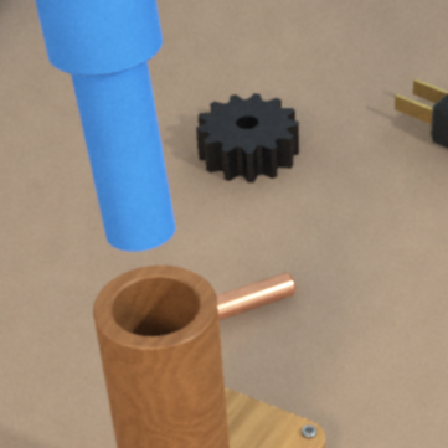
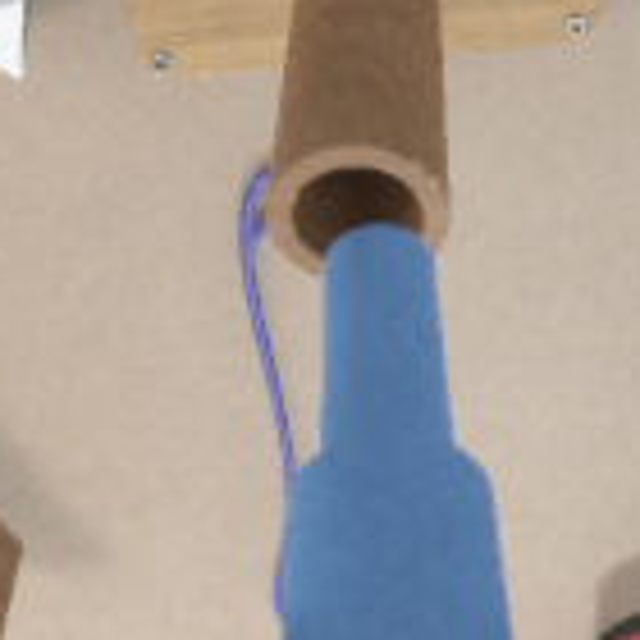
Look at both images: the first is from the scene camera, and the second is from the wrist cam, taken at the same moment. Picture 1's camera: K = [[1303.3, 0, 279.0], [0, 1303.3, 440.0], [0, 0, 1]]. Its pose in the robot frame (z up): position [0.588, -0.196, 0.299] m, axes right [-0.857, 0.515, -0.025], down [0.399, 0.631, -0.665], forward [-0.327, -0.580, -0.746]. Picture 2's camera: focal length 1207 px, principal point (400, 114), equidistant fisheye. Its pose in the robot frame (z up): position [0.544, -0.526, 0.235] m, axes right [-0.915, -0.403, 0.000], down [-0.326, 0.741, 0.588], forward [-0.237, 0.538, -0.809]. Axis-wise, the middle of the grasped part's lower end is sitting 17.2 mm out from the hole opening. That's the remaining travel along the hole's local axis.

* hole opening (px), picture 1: (155, 304)
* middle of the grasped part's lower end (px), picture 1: (140, 231)
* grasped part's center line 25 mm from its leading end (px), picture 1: (121, 133)
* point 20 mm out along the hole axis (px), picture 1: (146, 238)
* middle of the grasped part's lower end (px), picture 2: (379, 270)
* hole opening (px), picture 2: (357, 219)
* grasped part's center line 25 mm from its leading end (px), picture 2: (384, 388)
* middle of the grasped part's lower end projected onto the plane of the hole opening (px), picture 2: (380, 194)
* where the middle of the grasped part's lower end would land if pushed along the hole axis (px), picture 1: (148, 287)
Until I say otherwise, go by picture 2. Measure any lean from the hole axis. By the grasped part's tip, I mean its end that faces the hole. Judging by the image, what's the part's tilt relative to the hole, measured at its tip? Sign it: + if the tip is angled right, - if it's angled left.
-2°
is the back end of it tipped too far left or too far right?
right
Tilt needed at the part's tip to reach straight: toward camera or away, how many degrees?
Toward, 6°
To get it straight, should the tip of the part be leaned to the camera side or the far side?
Lean it 6° to the camera side.
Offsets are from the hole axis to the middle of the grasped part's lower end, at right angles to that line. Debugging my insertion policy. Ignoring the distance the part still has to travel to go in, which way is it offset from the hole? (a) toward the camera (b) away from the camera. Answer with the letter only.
a
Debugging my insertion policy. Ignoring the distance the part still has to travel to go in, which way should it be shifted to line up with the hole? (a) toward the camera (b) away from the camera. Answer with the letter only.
b
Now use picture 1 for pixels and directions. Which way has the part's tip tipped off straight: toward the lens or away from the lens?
Toward the lens, by 6°.
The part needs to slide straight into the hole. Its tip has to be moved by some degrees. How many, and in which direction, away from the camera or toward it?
6 degrees, away from the camera.
